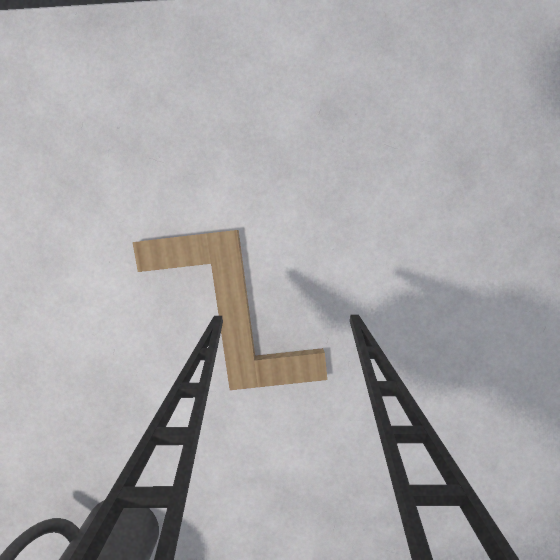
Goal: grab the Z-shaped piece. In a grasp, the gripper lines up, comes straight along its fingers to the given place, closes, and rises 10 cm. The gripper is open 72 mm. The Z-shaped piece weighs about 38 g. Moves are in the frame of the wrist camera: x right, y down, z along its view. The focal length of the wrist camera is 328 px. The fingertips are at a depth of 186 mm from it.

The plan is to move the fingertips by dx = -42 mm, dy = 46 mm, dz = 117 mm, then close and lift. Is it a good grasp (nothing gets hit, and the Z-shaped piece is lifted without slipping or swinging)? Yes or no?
No

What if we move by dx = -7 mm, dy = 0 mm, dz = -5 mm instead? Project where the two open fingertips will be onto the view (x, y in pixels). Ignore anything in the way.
(209, 319) and (340, 318)

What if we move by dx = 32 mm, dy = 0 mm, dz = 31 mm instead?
(278, 313) and (387, 312)

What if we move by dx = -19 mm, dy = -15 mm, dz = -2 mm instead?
(188, 292) and (317, 291)

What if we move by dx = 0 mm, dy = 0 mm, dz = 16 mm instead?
(227, 315) and (344, 314)
